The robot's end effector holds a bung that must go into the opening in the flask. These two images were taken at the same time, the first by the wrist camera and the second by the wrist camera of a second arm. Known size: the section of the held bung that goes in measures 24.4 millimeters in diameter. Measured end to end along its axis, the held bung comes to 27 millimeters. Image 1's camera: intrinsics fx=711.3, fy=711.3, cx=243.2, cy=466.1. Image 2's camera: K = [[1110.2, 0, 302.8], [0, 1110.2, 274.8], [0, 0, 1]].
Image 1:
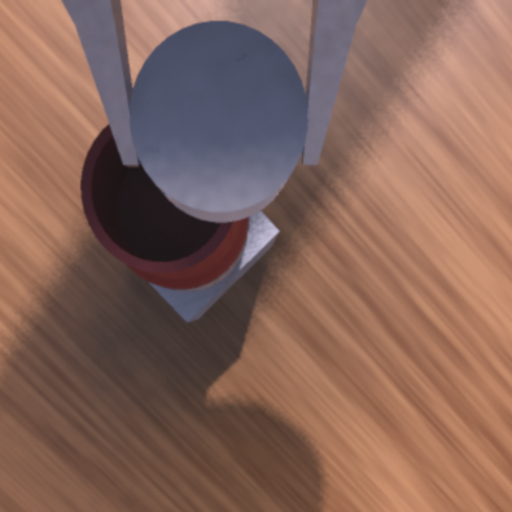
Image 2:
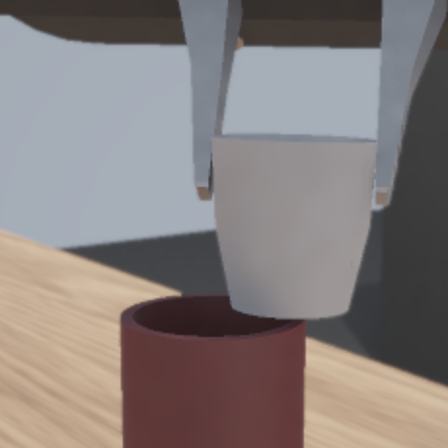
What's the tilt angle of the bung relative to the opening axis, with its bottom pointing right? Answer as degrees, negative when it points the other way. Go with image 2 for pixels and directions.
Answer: -1
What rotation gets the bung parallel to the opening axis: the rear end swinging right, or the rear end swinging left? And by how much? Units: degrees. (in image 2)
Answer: Left, 1°
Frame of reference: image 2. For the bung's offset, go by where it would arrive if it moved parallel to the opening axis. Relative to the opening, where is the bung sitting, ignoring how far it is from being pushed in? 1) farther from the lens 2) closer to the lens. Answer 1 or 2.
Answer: 1
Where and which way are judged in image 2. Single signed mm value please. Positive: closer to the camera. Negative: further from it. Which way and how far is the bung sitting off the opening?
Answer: -3
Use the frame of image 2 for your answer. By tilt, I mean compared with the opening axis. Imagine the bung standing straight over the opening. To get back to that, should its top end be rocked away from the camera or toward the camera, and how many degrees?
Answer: Toward the camera, 3 degrees.
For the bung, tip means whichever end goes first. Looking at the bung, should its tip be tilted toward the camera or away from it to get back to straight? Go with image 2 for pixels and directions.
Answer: away
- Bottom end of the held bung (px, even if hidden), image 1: (222, 164)
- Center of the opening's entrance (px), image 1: (159, 191)
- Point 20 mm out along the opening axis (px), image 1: (144, 171)
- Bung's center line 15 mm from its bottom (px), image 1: (220, 141)
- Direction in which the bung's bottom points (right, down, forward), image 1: [-0.01, -0.17, 0.99]
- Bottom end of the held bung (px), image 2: (289, 306)
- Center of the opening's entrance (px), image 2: (213, 314)
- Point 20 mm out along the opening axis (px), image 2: (213, 188)
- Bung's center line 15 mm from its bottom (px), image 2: (292, 212)
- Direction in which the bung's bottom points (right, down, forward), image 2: [-0.03, 0.98, 0.17]
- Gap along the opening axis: 1 mm
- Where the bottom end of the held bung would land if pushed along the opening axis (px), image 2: (289, 310)
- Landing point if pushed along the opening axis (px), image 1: (222, 165)
